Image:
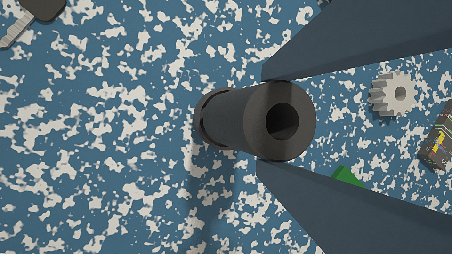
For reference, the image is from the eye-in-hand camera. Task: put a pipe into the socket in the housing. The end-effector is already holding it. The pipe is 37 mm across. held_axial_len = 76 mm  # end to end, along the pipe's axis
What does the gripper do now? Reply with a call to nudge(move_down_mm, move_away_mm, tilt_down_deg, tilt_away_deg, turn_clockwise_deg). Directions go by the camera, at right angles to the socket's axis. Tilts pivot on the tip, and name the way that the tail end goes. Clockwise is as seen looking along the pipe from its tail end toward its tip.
nudge(0.3, 2.2, 1, -2, 0)
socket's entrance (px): [227, 119]
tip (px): [228, 118]
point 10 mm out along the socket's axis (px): [231, 119]
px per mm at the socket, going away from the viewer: 1.3
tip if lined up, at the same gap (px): [231, 119]
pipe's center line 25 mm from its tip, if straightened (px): [239, 119]
